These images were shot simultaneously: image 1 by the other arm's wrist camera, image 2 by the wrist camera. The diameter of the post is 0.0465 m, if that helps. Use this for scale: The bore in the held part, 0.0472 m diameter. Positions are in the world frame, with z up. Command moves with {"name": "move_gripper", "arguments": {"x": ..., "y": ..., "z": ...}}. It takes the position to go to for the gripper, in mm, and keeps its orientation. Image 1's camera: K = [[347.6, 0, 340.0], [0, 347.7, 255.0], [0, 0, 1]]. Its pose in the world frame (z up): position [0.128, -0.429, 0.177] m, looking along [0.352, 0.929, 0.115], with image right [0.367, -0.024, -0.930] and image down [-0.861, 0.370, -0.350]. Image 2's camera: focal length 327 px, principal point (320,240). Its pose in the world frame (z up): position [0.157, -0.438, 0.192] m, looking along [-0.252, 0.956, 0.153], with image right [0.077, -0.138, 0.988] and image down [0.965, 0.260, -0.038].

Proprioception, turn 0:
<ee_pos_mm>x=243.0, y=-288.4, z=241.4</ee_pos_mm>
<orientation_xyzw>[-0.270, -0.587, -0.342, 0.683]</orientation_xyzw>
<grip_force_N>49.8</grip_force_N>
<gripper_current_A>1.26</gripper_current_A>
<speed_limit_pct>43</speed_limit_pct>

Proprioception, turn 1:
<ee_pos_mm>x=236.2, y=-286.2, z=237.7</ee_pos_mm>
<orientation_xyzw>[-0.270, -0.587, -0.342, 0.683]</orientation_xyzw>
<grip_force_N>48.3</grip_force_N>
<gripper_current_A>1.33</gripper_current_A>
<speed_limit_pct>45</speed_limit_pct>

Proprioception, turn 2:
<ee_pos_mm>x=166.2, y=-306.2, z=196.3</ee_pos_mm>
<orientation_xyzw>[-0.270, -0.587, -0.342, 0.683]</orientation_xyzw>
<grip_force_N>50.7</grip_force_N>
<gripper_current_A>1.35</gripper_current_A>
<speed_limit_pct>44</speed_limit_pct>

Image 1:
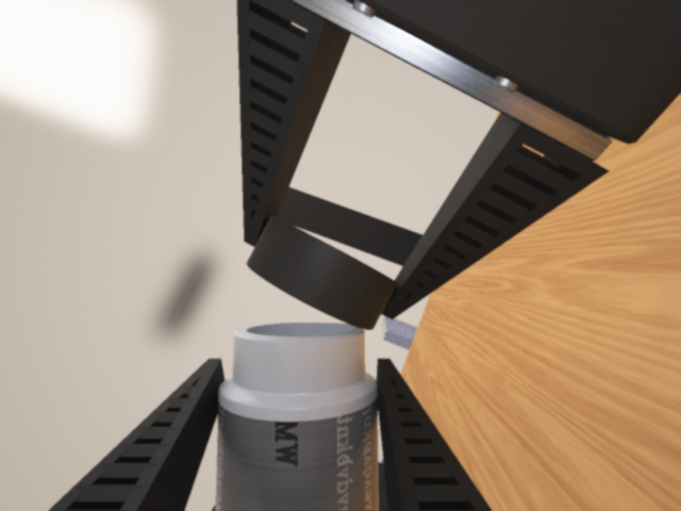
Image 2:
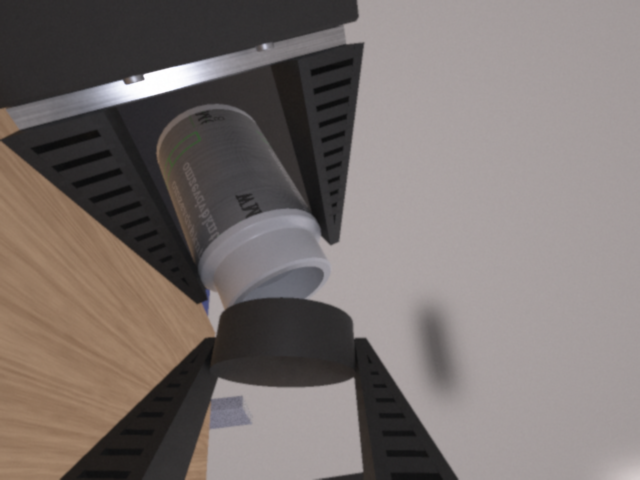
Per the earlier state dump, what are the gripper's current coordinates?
x=166.2, y=-306.2, z=196.3
